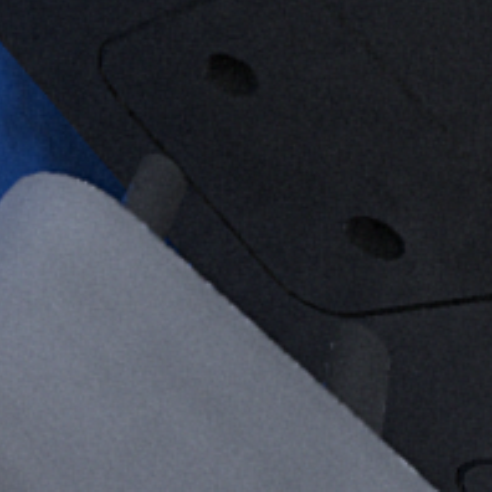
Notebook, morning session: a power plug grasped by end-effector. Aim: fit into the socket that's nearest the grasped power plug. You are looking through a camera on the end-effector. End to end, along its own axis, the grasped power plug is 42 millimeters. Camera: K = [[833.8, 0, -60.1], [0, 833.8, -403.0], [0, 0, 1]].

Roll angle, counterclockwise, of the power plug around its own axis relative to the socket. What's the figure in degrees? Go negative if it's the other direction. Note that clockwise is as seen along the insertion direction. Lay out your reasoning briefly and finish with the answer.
Across its tip, its midline runs from (146, 155) to (386, 363)
Matched to the socket, that would run from (175, 132) to (347, 382)
So it's rolled about 24° counterclockwise
=> +24
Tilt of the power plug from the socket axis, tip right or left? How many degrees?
5° right
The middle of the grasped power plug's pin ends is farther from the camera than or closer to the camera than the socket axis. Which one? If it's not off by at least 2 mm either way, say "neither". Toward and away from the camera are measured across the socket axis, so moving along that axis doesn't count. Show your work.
Tip at (258, 252), socket at (301, 155)
Gap along the axis ≈ 6.9 mm
Pushed straight in, it lands at (269, 184)
Its miss has a component of 40.3 px farther from the camera
Scale that way ≈ 7.44 px/mm
Offset = 40.3 / 7.44 = 5.4 mm
=> Farther
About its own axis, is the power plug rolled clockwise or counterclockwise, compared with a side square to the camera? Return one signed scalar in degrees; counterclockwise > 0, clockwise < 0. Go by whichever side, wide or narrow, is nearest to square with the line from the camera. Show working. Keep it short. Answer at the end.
Across its tip, its midline runs from (146, 155) to (386, 363)
Square to the camera, that would run from (137, 175) to (399, 342)
So it's rolled about 14° clockwise
=> -14
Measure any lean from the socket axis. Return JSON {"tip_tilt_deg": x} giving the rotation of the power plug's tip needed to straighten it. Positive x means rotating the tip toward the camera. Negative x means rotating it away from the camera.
{"tip_tilt_deg": 10}
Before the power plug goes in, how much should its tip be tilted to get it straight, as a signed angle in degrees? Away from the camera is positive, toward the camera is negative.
-10°
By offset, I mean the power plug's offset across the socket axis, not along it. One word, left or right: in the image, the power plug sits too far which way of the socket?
left
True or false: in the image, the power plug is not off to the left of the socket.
False
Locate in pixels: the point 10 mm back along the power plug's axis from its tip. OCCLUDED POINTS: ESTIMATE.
(228, 350)
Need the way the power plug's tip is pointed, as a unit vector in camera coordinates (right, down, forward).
[0.55, -0.14, 0.82]
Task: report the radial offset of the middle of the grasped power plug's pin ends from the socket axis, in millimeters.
5.9
